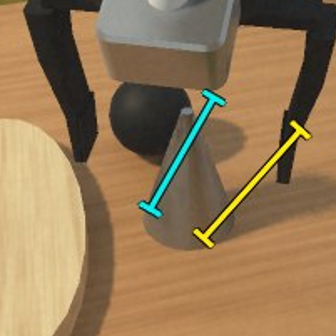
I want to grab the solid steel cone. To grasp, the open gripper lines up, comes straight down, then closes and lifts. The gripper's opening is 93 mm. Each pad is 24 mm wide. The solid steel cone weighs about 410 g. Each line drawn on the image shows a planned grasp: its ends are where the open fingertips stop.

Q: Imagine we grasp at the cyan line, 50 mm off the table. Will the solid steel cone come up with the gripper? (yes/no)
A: yes
